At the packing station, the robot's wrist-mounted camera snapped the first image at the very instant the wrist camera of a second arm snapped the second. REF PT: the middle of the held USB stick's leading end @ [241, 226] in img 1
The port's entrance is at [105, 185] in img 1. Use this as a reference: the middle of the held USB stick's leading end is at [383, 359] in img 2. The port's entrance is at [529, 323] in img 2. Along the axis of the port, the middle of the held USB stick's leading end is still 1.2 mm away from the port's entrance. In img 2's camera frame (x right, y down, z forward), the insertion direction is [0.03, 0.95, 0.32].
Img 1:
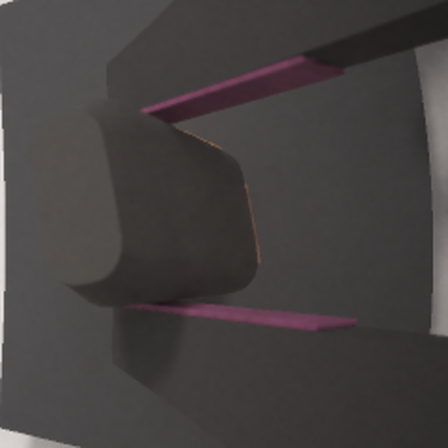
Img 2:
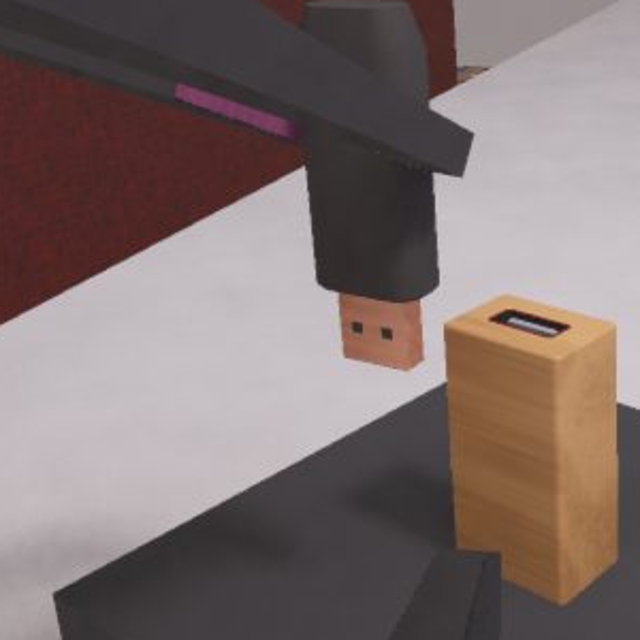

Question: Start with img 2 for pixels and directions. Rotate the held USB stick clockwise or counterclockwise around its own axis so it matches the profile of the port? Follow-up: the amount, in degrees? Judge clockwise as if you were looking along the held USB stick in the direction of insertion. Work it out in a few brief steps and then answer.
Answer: Across its tip, its midline runs from [351, 352] to [416, 366]
Matched to the port, that would run from [356, 349] to [412, 369]
So it's rolled about 10° counterclockwise
Answer: Clockwise, 10°

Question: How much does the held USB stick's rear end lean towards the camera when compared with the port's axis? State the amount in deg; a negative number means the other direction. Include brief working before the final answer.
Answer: If it were straight, the held USB stick would be seen about 66° from end-on
It's seen about 65° from end-on
Its rear end leans 66 - 65 = 1° closer to the camera, so its tip points farther from the camera
Answer: 1

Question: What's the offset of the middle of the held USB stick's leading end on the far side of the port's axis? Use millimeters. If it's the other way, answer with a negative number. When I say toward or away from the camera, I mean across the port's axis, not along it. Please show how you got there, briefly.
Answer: Img 2: tip at [383, 359], port at [529, 323]
Img 1: tip at [241, 226], port at [105, 185]
Let g be the gap along the axis, d the offset away from img 2's camera, and s the offset to the right in img 2
s ≈ -23.1 mm
In img 2 it looks -4.8 mm out along the axis: 0.92 g + 0.39 d + 0.03 s = -4.8
In img 1 it looks 1.9 mm across the axis (down is positive): 0.83 d - 0.56 s = 1.9
Solving: g = 1.2 mm, d = -13.3 mm
Answer: -13.3

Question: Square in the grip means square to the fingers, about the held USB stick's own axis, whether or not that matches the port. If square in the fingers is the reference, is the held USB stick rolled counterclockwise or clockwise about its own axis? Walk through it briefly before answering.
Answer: Across its tip, its midline runs from [351, 352] to [416, 366]
Square in the fingers, that would run from [356, 349] to [412, 369]
So it's rolled about 10° counterclockwise
Answer: Counterclockwise
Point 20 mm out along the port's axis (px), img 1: [44, 174]
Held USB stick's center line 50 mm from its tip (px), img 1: [91, 199]
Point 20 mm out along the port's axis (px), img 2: [525, 206]
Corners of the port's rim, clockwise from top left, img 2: [489, 319], [509, 309], [569, 326], [550, 337]
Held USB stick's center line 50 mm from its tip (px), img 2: [357, 26]
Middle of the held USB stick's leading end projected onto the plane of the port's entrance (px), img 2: [384, 366]
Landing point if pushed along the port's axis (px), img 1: [243, 227]
